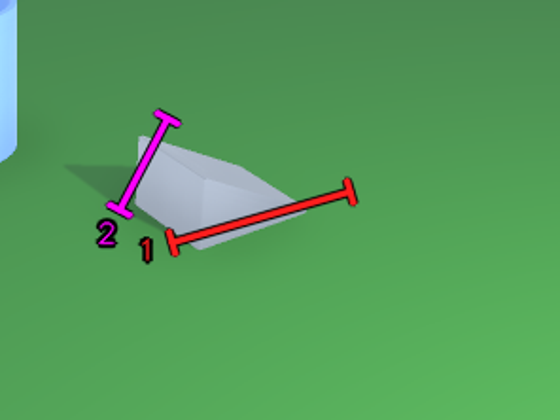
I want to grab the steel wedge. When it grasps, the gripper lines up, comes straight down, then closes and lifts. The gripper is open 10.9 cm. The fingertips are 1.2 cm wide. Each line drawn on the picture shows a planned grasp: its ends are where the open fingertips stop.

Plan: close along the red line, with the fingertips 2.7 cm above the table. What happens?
The fingers miss it, and close on air.
